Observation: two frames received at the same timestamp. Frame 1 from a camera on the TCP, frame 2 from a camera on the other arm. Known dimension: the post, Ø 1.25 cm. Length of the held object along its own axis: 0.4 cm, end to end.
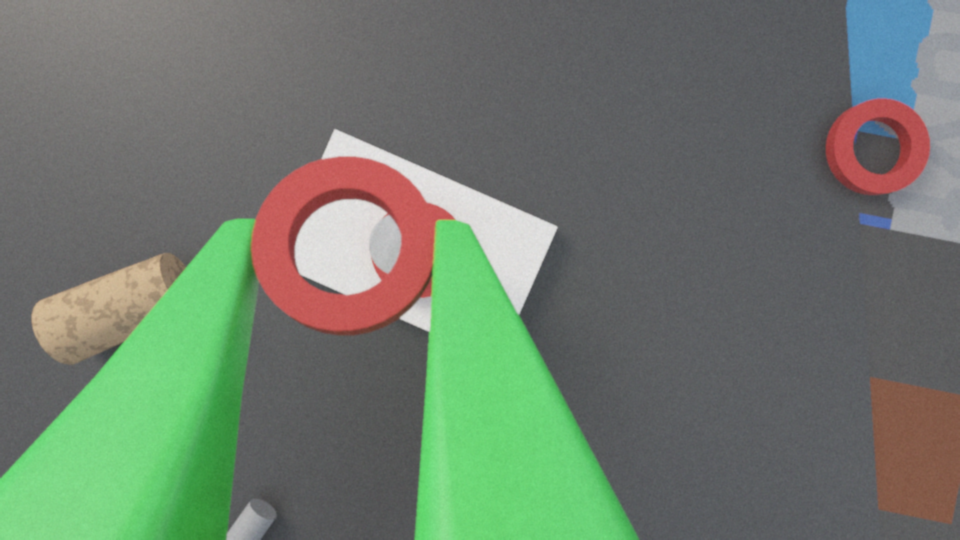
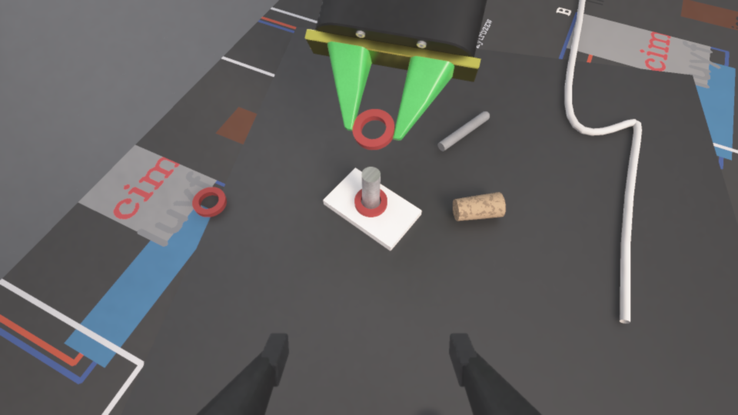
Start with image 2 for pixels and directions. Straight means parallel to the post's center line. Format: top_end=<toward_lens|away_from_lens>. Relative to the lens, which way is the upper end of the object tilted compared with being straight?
top_end=toward_lens
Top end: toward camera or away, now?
toward
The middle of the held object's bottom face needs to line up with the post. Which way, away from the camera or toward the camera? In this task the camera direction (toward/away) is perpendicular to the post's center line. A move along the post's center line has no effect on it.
toward
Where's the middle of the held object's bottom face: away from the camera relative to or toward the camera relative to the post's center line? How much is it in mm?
2.0 mm away
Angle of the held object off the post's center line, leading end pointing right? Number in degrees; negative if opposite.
7.8
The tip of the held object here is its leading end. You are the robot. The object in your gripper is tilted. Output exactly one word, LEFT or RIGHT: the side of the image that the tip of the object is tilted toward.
RIGHT
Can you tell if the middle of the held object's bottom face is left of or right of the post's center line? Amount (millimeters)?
1.8 mm right
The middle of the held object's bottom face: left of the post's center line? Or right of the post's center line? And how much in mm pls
1.8 mm right
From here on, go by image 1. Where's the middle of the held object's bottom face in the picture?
(349, 249)
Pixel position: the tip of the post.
(400, 244)
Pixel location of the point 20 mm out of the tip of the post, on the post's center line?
(382, 239)
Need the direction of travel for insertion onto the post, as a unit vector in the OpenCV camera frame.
[0.02, 0.00, 1.00]
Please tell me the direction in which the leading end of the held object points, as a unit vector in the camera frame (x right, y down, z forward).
[-0.06, 0.26, 0.97]
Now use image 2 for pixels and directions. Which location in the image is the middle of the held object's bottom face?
(374, 131)
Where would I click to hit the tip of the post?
(371, 174)
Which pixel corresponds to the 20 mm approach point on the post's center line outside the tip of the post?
(371, 155)
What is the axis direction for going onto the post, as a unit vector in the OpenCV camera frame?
[0.00, 0.52, 0.85]
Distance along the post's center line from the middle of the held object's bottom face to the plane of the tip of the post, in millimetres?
39.4 mm
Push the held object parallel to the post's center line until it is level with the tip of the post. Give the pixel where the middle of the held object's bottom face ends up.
(373, 172)
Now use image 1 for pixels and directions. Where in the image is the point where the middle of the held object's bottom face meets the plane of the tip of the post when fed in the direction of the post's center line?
(393, 256)
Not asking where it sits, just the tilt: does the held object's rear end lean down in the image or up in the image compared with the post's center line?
up
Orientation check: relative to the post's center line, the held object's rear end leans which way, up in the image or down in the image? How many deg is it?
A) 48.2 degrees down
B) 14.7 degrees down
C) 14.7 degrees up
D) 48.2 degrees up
C
